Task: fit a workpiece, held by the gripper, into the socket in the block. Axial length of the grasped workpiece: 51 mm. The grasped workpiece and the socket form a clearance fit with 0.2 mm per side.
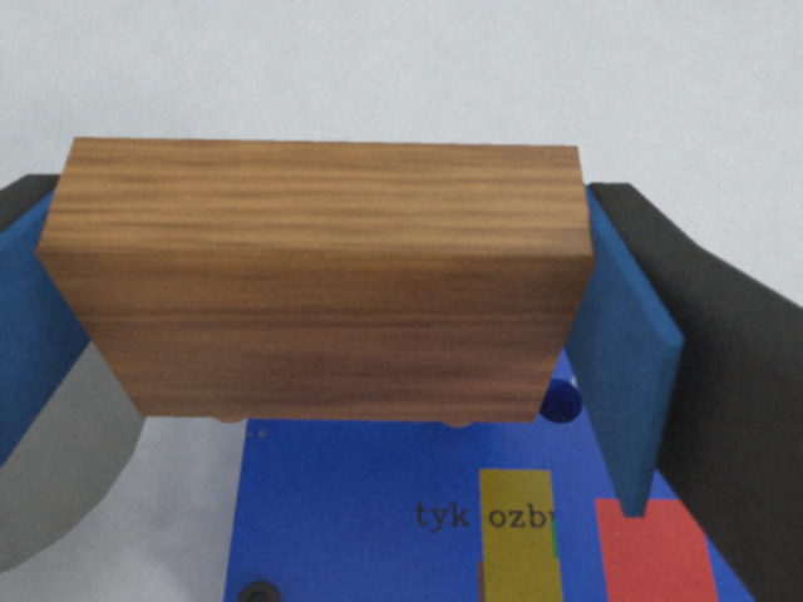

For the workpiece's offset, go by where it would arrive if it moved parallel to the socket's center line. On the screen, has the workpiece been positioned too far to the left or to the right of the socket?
It has been positioned too far to the left.
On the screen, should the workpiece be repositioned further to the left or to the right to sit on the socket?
It should be repositioned further to the right.
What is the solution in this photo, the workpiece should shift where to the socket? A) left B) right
B
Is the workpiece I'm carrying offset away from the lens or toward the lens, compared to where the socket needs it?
It's offset toward the lens.
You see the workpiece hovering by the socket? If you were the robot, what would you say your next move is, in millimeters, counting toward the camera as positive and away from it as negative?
-2.4 mm
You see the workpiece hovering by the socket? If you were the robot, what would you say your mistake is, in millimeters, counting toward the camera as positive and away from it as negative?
+2.4 mm
